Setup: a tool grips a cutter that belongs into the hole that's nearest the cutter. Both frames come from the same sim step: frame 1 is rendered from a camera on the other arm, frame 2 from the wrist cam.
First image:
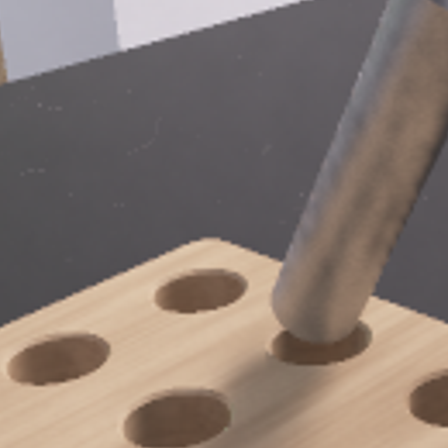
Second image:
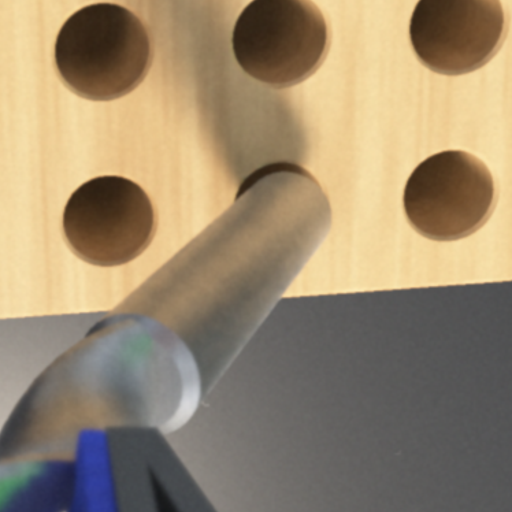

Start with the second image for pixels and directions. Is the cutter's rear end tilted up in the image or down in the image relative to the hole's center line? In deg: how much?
1° up
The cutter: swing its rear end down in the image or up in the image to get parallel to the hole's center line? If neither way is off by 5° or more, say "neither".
neither
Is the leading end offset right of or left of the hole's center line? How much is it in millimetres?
0.2 mm left
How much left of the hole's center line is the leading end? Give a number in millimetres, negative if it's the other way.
0.2
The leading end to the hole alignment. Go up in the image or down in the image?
Down
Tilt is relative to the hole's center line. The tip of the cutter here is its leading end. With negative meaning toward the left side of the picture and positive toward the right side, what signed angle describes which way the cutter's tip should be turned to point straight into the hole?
-32°
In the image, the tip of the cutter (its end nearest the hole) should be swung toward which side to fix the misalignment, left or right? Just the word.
left
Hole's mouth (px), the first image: (319, 339)
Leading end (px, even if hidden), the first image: (312, 311)
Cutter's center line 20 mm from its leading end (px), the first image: (368, 185)
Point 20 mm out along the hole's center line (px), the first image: (304, 162)
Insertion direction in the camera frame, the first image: [0.04, 0.90, 0.43]
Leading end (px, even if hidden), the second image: (289, 211)
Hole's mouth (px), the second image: (279, 207)
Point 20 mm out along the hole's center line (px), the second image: (347, 274)
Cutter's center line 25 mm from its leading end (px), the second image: (221, 284)
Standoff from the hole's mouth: 3.6 mm
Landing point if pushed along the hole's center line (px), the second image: (278, 201)
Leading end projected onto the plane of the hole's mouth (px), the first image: (315, 342)
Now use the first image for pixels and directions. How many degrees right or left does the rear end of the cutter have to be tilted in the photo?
18° left.
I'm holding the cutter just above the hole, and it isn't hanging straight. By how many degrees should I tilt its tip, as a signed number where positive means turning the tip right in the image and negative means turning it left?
18°
